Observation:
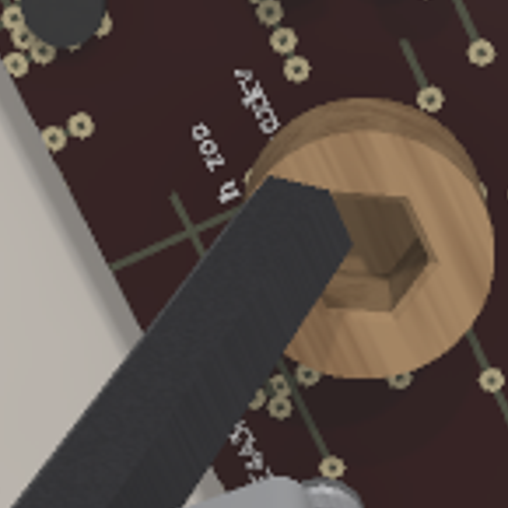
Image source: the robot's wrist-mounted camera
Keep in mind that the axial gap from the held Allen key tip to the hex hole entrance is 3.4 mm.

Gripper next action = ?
Swing the held Allen key's rear end 17° to the right and 14° toward the viewer, pivoting on its tip. Twist it 4° anticlockwise, as seen from its rear end. Shift the held Allen key 4 mm to the right and 3 mm away from the viewer. Then push it straight in.
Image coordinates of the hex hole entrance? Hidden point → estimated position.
(363, 257)
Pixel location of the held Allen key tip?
(296, 226)
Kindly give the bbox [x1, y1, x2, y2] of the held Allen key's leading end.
[248, 180, 344, 270]
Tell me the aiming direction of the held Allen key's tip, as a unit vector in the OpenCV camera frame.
[0.40, -0.50, 0.77]
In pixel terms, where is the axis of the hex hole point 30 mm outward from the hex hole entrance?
(367, 429)
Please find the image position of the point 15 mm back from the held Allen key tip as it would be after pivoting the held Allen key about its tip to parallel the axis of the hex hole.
(289, 299)
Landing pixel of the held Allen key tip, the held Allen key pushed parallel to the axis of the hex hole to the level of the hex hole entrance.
(297, 211)
